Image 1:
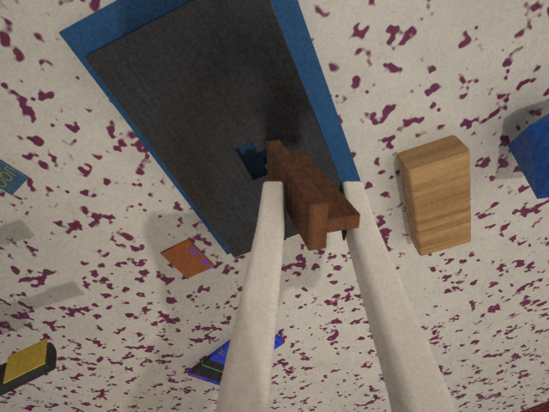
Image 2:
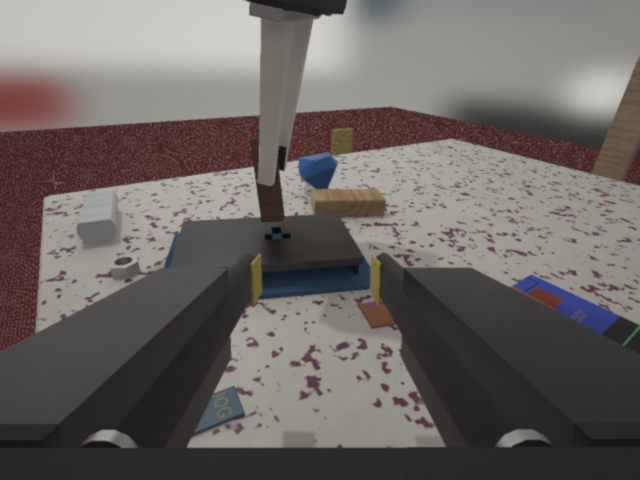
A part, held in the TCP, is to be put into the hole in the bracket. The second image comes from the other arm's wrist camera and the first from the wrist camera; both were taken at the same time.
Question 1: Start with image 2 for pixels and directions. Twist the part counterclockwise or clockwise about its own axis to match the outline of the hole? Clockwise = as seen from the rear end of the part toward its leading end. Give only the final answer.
counterclockwise

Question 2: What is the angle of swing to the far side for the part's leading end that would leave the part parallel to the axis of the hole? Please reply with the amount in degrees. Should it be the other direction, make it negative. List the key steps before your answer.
If it were straight, the part would be seen about 65° from end-on
It's seen about 77° from end-on
Its rear end leans 77 - 65 = 12° to the far side, so its leading end points to the near side
Answer: +12

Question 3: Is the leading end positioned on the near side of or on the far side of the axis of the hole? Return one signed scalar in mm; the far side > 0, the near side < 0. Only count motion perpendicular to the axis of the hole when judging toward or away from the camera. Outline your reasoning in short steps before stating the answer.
Image 2: leading end at [275, 219], hole at [277, 232]
Image 1: leading end at [284, 156], hole at [263, 158]
Let g be the gap along the axis, d the offset away from image 2's camera, and s the offset to the right in image 2
s ≈ -1.2 mm
In image 2 it looks 11.7 mm out along the axis: 0.89 g + 0.46 d = 11.7
In image 1 it looks 11.0 mm across the axis (right is positive): 0.97 d + 0.24 s = 11.0
Solving: g = 7.1 mm, d = 11.6 mm
Answer: +11.6

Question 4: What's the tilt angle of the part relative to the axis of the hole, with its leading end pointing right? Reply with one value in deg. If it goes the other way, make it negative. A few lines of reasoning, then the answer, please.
Leading end at [275, 219]
20 mm back along its center line: [272, 196]
If it were straight, that would be at [275, 197]
The difference has a component of 2.5 px left
At about 1.2 px/mm, that's 2.5 / 1.2 = 2.1 mm
Its rear end leans asin(2.1 / 20) = 6° that way, so its leading end points right
Answer: +6
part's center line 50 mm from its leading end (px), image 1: [318, 202]
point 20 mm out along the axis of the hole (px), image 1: [265, 179]
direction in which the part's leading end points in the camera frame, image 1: [-0.24, -0.47, 0.85]
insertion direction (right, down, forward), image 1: [-0.08, -0.62, 0.78]
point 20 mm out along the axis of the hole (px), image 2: [277, 210]
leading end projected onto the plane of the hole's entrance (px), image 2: [275, 226]
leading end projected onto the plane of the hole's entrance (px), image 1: [283, 149]

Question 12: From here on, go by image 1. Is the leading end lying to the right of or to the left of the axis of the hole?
right

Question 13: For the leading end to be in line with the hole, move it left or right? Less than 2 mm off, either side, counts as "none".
left
